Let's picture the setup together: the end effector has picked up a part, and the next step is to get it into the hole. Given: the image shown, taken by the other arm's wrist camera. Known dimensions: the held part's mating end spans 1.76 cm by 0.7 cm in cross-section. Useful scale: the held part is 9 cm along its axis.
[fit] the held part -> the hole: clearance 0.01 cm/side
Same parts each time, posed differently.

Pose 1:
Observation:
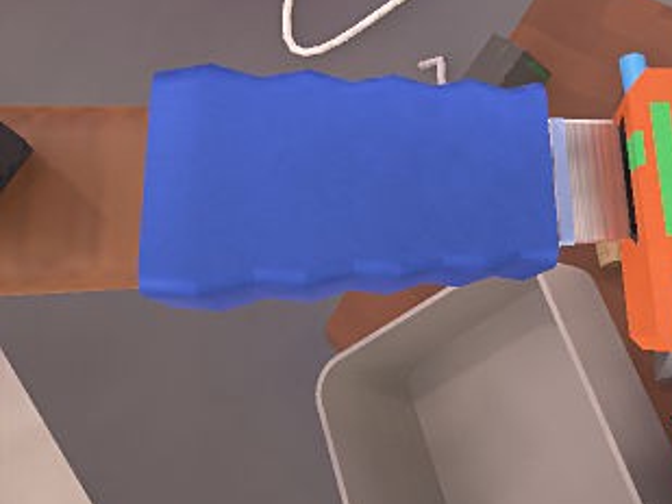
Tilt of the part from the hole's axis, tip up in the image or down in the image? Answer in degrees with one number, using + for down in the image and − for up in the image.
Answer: 3

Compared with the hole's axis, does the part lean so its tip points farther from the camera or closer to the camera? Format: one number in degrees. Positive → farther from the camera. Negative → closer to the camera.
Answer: 12

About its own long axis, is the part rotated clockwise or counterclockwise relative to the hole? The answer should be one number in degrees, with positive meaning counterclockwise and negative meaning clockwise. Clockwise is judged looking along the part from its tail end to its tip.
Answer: 0

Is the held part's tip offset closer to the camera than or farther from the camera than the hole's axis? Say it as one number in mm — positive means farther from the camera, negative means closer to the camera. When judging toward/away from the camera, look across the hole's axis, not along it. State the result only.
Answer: 0.1

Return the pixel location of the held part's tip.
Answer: (615, 183)

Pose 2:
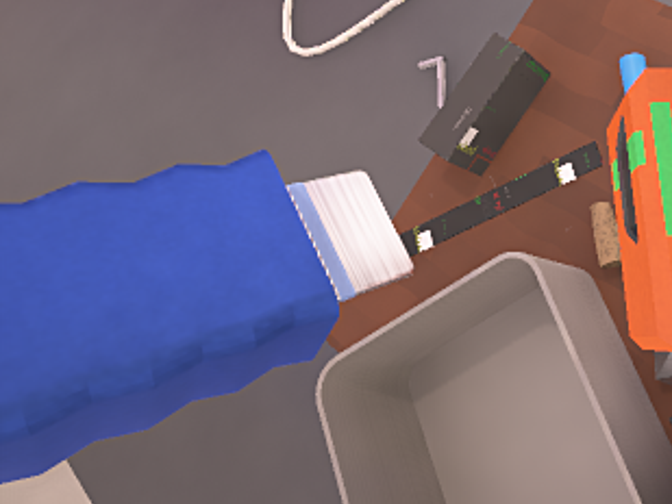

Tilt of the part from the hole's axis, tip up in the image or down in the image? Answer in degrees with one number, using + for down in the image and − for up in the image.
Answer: -11

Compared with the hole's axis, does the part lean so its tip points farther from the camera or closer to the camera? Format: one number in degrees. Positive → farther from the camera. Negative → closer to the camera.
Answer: 31

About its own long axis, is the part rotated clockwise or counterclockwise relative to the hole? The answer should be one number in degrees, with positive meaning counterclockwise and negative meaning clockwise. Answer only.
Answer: 13

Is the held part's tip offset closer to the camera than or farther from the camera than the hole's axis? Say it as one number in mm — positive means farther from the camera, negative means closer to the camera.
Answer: 10.3

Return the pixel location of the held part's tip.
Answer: (383, 229)

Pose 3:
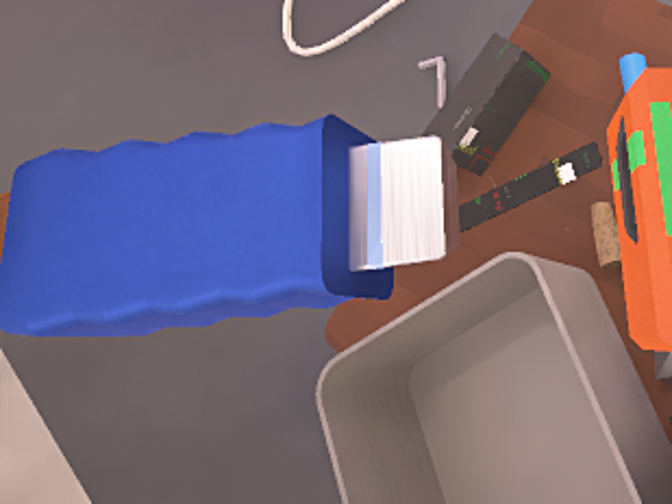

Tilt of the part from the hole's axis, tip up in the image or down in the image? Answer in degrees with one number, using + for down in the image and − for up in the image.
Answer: -4

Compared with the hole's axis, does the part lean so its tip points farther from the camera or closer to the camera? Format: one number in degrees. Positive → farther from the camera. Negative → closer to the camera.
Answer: -15

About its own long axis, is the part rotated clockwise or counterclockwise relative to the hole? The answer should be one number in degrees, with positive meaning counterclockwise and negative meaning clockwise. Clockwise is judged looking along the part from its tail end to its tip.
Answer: 2

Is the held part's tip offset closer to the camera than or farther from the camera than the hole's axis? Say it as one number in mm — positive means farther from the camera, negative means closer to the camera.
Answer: 5.7

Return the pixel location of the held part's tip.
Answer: (450, 199)

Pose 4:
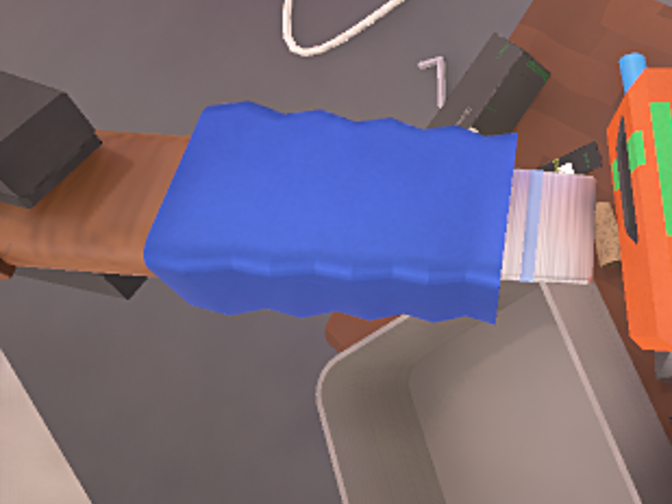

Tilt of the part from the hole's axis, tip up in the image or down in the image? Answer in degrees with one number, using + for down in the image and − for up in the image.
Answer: 10

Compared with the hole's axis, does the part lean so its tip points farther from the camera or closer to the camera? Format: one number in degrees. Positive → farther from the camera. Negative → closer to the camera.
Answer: -2

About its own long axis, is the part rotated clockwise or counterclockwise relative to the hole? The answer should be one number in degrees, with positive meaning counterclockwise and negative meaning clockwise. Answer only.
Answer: 15

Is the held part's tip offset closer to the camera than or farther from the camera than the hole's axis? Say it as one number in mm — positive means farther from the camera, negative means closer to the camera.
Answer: 6.6

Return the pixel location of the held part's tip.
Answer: (591, 235)

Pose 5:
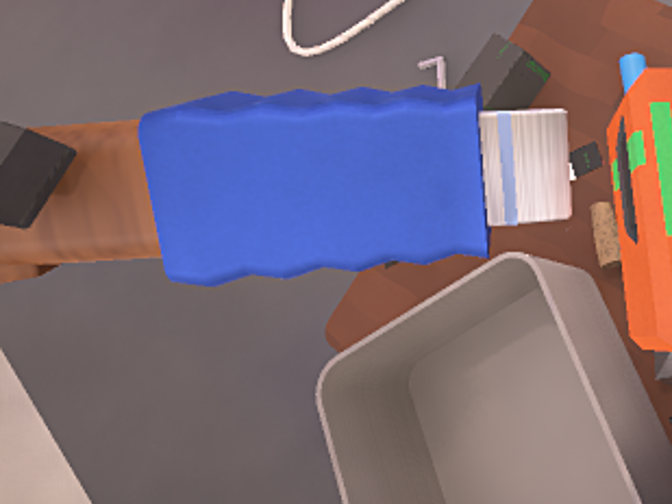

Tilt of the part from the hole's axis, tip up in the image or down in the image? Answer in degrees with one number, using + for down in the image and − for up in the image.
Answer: 0

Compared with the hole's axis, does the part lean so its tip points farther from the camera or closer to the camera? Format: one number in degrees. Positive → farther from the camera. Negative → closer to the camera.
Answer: -3

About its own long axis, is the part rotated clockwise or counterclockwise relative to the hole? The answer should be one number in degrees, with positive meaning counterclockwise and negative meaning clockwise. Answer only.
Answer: -27

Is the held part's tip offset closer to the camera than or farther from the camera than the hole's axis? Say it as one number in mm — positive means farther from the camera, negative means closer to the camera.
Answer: 10.2

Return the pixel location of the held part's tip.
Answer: (567, 160)

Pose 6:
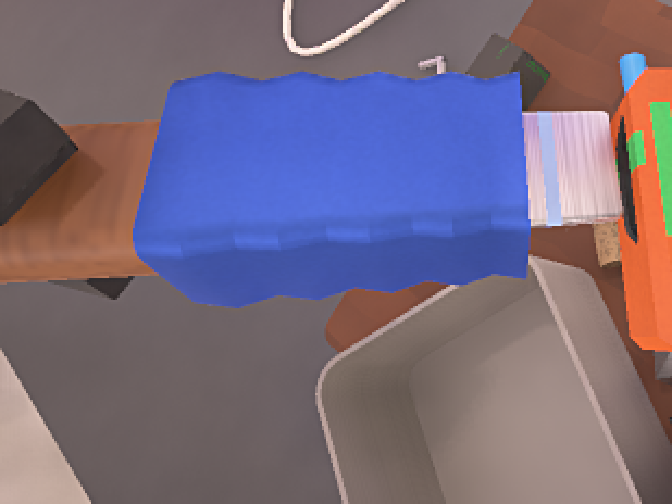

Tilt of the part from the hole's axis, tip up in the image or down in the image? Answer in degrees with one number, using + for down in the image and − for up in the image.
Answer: 1

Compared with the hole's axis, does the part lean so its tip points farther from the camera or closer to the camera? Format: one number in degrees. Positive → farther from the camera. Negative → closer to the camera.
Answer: 0

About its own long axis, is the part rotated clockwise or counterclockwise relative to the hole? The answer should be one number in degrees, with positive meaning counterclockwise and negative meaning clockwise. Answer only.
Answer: 16

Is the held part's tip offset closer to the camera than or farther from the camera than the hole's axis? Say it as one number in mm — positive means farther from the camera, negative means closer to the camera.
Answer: -0.8

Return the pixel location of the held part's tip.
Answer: (612, 172)

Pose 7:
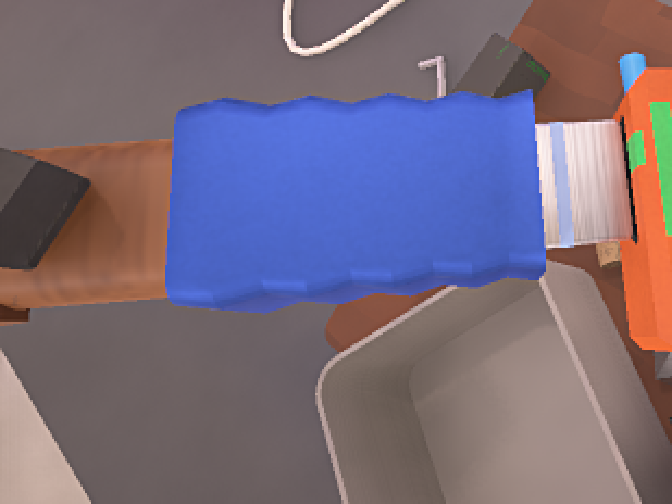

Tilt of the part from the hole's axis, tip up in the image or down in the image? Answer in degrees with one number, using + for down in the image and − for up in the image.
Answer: 0

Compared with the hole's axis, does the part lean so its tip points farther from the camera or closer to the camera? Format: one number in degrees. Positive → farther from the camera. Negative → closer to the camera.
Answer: 0

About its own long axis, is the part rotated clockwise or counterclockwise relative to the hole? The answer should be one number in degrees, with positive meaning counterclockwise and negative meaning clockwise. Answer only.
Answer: 0

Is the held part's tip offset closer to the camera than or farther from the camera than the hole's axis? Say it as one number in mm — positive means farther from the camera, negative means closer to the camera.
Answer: 0.0

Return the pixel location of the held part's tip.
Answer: (622, 183)

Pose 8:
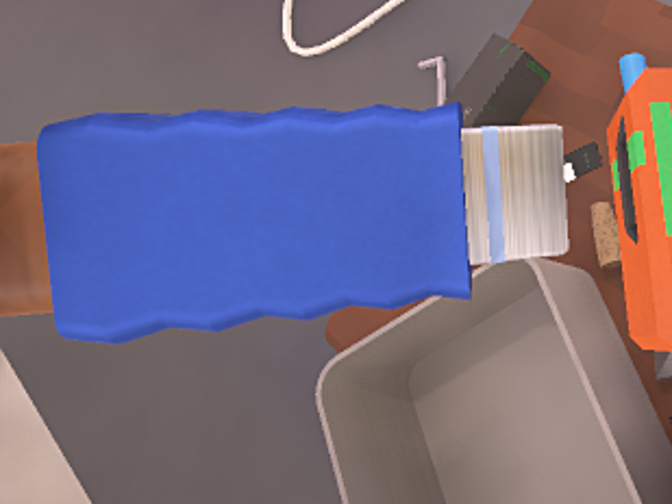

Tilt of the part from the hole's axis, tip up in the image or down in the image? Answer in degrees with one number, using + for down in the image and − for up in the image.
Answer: 0

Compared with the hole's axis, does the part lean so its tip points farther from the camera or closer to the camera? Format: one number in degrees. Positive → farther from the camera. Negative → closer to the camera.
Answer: 0

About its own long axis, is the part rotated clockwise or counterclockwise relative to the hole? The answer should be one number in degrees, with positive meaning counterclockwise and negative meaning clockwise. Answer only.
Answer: -18

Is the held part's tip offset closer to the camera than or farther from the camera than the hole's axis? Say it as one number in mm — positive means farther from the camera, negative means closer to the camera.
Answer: -2.8

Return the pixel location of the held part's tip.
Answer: (562, 187)
